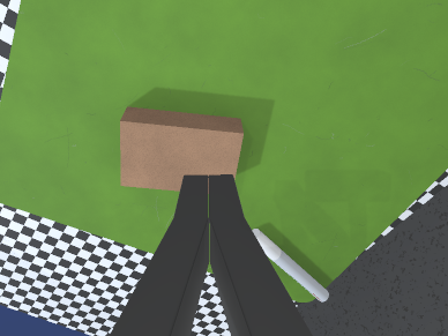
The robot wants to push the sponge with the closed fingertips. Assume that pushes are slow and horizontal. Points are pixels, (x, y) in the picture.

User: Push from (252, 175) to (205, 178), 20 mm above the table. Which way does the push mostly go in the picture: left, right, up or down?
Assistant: left

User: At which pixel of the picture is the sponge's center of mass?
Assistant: (180, 152)

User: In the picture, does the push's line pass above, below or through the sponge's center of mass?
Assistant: Below it

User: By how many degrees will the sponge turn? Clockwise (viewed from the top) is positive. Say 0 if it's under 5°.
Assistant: 13
